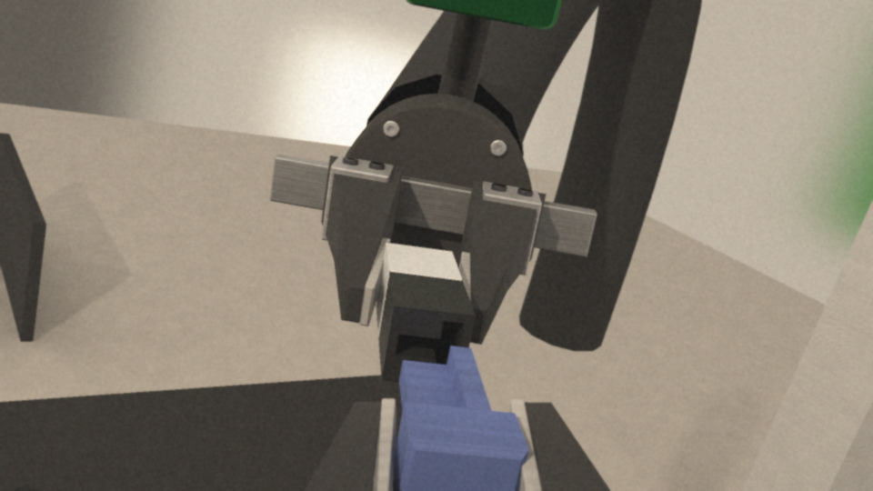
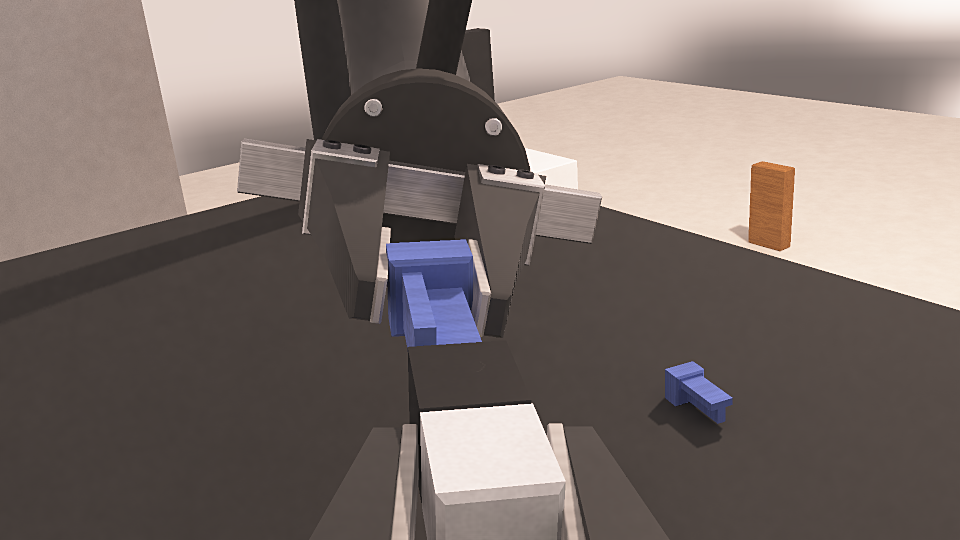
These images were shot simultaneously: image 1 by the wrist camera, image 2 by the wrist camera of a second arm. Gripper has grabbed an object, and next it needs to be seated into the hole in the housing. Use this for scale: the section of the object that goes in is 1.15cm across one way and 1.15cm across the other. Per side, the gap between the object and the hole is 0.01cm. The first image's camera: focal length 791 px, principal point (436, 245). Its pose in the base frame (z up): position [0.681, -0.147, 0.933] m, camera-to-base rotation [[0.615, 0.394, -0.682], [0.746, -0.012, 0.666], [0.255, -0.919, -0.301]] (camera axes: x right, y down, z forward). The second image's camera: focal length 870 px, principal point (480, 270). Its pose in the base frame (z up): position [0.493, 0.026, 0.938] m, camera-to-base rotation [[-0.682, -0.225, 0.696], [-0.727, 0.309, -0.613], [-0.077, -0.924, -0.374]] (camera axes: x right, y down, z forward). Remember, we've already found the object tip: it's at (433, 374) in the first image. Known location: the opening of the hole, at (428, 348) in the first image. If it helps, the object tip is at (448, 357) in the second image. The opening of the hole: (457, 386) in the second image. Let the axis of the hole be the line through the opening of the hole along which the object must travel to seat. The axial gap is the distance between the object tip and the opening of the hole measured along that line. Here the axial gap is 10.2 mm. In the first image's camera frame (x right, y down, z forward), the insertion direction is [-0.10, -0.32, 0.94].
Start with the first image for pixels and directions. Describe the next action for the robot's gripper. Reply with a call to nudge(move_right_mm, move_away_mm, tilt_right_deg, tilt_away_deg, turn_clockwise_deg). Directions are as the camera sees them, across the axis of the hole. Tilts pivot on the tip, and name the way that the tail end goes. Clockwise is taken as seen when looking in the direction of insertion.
nudge(0.0, -0.1, 0, 0, 0)
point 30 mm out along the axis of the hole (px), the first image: (446, 435)
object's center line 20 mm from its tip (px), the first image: (446, 436)
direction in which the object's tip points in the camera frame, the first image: [-0.10, -0.32, 0.94]
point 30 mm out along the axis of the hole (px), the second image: (435, 307)
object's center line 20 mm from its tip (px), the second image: (435, 307)
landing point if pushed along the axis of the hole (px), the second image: (457, 387)
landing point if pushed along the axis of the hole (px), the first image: (428, 348)
